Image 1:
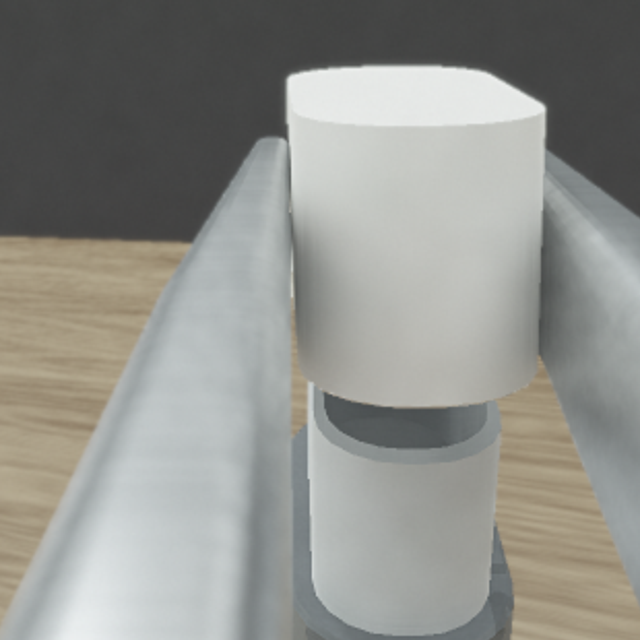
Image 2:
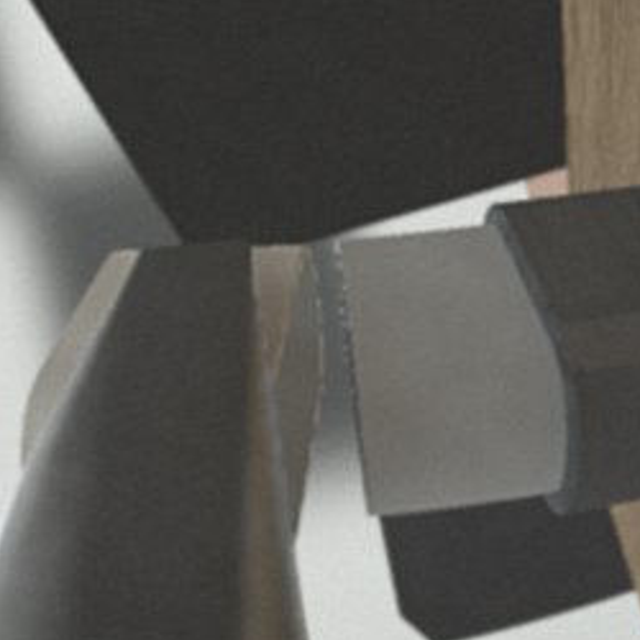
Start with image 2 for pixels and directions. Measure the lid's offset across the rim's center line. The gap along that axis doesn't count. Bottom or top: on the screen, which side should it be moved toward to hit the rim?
top
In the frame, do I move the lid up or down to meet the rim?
up
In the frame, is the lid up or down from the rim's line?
It's down from the line in the frame.
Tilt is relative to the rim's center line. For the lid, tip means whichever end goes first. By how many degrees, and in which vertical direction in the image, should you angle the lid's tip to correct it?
4° up
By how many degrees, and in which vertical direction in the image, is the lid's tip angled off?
4° down
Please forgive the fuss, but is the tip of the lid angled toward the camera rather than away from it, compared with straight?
Yes
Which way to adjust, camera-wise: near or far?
Far.
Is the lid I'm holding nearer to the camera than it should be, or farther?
It's nearer than it should be.
